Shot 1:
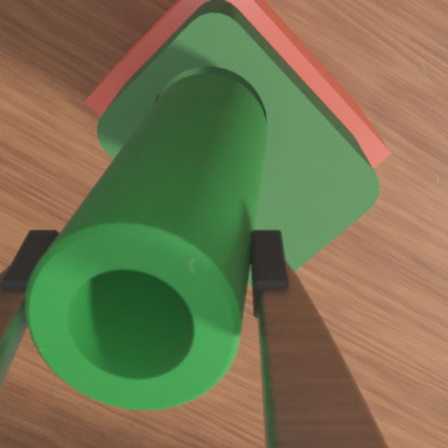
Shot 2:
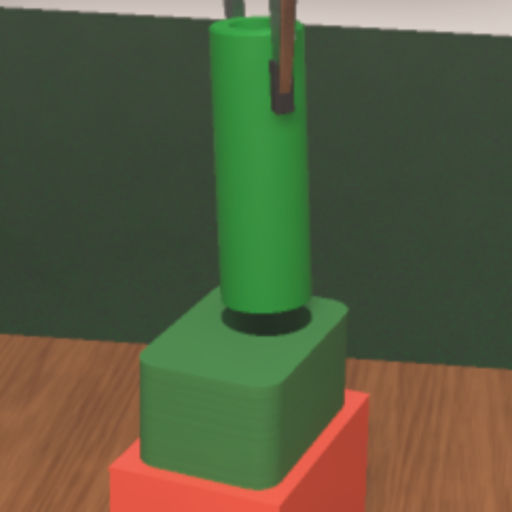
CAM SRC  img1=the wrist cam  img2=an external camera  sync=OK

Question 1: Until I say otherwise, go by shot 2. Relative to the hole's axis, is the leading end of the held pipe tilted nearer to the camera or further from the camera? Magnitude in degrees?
4 deg nearer
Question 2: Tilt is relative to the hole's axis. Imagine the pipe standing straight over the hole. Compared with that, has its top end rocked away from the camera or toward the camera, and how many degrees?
Away from the camera, 4 degrees.
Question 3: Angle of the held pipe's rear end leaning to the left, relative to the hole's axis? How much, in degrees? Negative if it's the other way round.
+3
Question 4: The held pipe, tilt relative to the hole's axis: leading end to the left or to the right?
right
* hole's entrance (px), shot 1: (209, 125)
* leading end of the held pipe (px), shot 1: (208, 133)
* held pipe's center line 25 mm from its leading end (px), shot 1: (197, 158)
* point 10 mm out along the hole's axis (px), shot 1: (207, 133)
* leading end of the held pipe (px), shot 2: (266, 296)
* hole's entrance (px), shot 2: (266, 316)
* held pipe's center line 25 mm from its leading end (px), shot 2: (264, 238)
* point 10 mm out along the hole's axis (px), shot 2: (267, 294)
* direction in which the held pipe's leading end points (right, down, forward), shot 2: [0.02, 0.97, 0.23]
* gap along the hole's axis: 8.9 mm
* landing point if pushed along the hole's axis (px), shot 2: (266, 316)
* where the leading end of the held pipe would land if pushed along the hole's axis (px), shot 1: (209, 125)
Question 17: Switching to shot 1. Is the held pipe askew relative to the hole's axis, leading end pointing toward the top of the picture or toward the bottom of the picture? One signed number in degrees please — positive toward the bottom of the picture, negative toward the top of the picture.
-1
